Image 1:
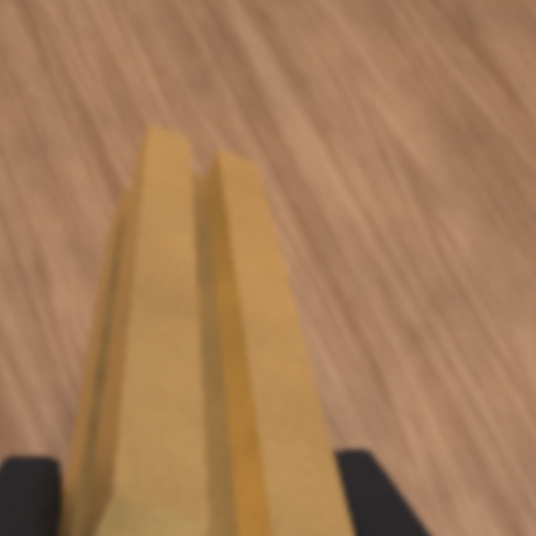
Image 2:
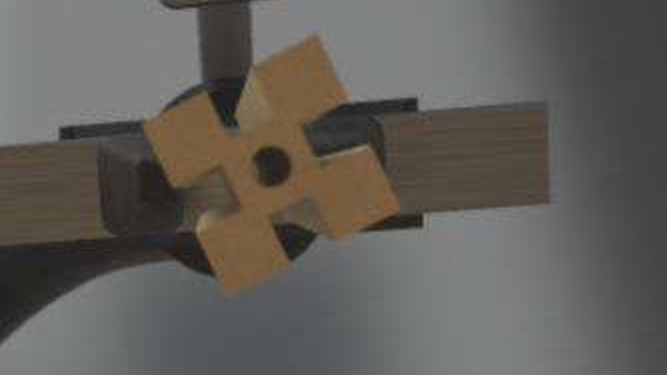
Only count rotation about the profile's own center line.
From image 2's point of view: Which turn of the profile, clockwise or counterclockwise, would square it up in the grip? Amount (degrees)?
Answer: 22.5° clockwise

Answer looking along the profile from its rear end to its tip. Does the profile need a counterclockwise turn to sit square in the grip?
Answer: yes
